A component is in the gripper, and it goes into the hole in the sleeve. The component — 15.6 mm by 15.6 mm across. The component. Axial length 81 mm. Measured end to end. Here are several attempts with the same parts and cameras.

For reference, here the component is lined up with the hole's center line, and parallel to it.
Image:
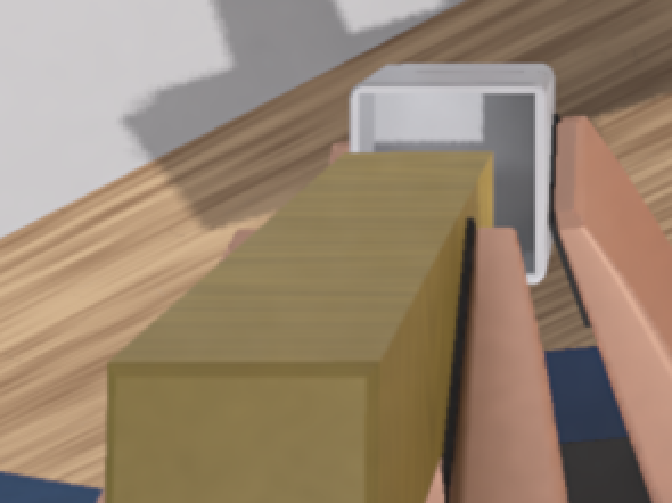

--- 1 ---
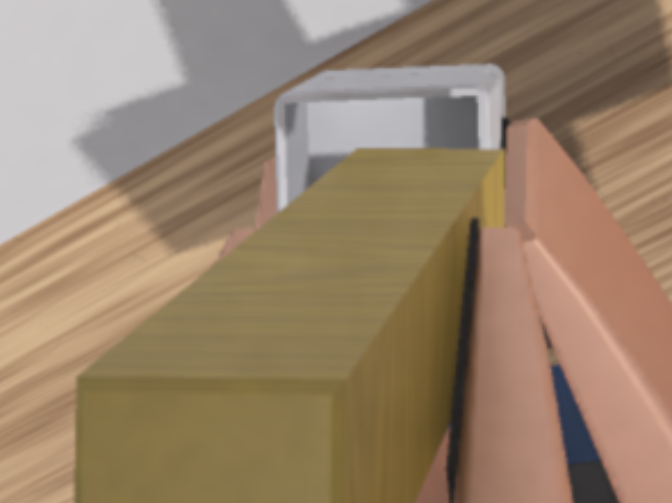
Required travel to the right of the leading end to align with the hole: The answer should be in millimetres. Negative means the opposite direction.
-6.4
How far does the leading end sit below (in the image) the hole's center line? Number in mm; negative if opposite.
0.9
